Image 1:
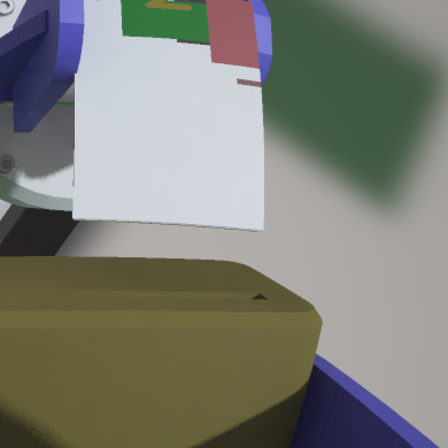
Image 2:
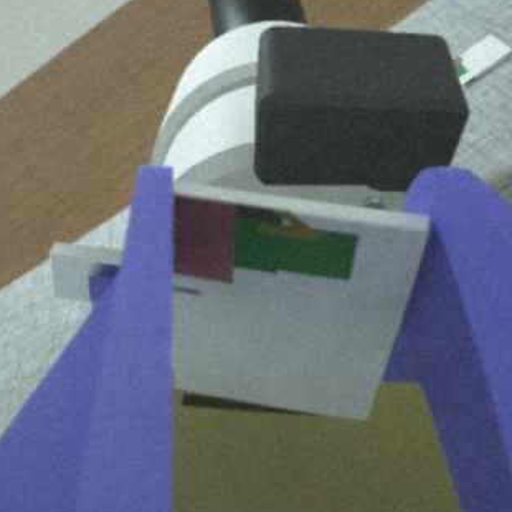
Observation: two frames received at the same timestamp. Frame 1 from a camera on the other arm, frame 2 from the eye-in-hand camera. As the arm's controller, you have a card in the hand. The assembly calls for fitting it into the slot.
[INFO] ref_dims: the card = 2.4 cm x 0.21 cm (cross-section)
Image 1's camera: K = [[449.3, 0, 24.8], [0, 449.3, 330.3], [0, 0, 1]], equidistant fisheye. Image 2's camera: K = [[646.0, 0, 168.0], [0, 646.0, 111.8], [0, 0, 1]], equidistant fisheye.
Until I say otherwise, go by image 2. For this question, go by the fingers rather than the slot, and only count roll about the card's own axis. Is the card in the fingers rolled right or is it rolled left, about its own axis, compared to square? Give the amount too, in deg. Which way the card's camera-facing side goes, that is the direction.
15.6° left
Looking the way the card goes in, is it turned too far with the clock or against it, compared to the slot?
With it
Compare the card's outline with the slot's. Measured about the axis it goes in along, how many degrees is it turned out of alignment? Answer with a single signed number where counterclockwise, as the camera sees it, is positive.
-8.4 degrees
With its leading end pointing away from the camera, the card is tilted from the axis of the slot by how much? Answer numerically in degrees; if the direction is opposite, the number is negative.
10.3
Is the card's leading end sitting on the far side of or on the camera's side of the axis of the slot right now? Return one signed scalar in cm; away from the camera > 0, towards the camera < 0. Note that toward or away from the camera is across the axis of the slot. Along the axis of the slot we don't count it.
-0.56
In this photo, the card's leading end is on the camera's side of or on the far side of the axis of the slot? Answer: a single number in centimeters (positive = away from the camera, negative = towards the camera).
-0.56
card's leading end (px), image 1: (169, 224)
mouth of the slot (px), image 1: (172, 294)
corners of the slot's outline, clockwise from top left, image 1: (67, 290), (260, 293), (268, 299), (69, 296)
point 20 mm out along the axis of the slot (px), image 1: (182, 117)
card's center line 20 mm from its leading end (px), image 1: (168, 71)
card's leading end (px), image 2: (271, 400)
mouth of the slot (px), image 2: (270, 406)
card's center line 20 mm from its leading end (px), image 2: (286, 294)
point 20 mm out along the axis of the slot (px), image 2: (288, 294)
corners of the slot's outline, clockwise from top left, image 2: (183, 393), (357, 404), (358, 416), (181, 405)
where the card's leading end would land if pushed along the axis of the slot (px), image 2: (264, 436)
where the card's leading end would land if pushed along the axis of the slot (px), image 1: (165, 281)
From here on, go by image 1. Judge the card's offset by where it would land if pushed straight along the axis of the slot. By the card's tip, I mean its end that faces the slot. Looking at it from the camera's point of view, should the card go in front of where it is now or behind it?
front
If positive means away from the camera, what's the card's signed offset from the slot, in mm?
+5.5 mm
